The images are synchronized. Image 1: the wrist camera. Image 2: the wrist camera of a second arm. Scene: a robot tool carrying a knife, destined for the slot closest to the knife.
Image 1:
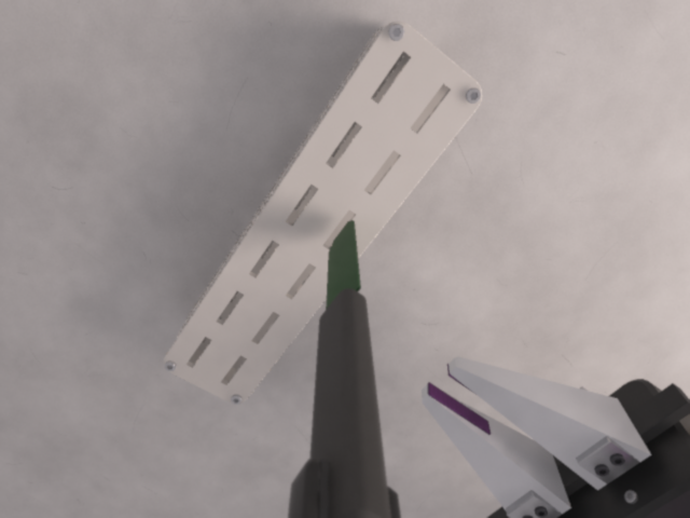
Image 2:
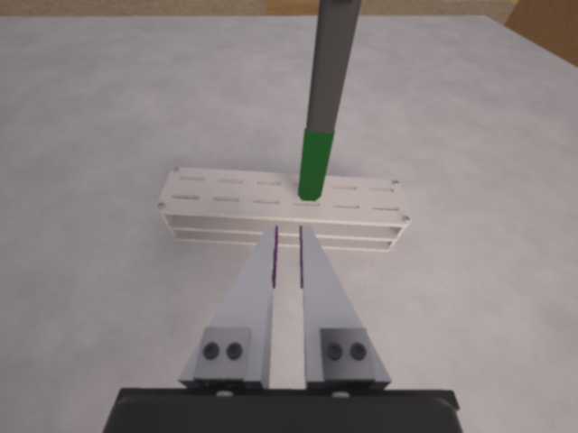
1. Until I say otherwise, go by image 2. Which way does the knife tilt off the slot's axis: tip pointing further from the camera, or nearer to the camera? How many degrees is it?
further, 0.1°
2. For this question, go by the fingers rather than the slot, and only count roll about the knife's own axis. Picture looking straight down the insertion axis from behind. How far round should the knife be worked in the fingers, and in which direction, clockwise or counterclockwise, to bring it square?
7.4° counterclockwise
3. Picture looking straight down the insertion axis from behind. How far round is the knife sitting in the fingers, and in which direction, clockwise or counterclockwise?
7.4° clockwise
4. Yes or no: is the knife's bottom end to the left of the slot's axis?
no
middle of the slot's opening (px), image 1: [339, 230]
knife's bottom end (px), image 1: [341, 231]
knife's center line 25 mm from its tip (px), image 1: [341, 251]
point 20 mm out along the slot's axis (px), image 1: [339, 245]
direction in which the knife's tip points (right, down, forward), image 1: [-0.01, -0.42, 0.91]
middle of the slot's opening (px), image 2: [306, 203]
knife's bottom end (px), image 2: [308, 200]
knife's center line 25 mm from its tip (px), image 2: [311, 181]
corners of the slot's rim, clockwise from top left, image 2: [293, 200], [319, 202], [319, 206], [293, 204]
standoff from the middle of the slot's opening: 4.0 mm
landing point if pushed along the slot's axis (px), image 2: [308, 203]
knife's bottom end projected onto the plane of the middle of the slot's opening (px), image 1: [341, 228]
